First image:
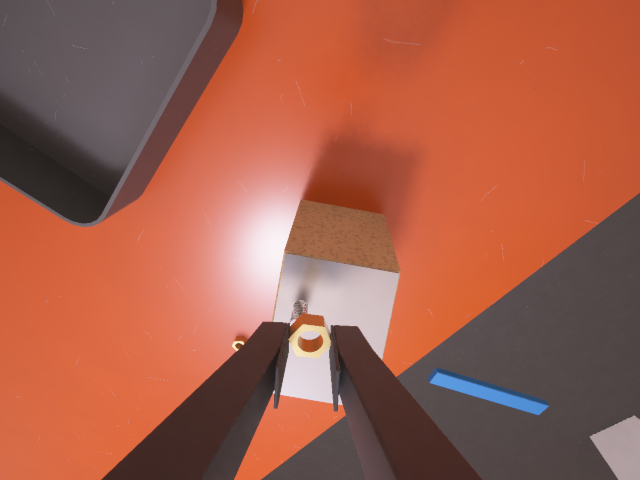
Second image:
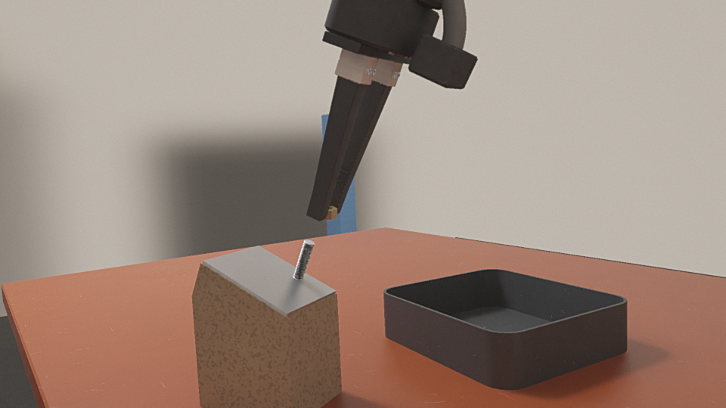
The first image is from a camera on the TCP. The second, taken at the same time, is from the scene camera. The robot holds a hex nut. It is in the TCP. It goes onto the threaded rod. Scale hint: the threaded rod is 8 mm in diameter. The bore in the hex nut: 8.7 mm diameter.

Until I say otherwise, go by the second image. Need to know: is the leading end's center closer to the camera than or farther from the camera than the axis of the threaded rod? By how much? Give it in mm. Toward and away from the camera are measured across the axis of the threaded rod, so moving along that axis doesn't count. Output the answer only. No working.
closer, 8 mm
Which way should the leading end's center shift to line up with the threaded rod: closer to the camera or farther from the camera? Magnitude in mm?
farther, 8 mm
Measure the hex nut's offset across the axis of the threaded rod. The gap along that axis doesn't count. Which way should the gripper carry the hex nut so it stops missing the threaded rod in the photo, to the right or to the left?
It should carry it to the left.
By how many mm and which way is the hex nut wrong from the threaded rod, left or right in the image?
6 mm right
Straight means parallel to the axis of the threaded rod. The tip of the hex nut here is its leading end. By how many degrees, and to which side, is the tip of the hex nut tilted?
15° to the right
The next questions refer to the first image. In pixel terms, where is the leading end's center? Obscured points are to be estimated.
(309, 329)
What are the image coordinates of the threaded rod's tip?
(297, 327)
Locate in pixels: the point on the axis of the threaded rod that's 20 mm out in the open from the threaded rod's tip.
(293, 346)
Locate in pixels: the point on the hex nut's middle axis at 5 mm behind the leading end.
(310, 338)
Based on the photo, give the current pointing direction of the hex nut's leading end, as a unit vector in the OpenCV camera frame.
[-0.06, -0.34, 0.94]
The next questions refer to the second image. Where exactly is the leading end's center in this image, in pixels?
(326, 217)
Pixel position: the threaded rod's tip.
(309, 242)
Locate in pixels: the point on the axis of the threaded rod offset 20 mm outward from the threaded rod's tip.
(317, 217)
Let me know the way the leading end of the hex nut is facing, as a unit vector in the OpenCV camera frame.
[-0.05, 0.96, 0.26]
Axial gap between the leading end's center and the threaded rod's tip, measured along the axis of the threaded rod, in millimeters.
25 mm
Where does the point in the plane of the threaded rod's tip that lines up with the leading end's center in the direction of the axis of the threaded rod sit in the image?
(316, 248)
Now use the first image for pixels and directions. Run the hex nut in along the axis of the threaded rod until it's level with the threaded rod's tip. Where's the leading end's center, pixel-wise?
(311, 308)
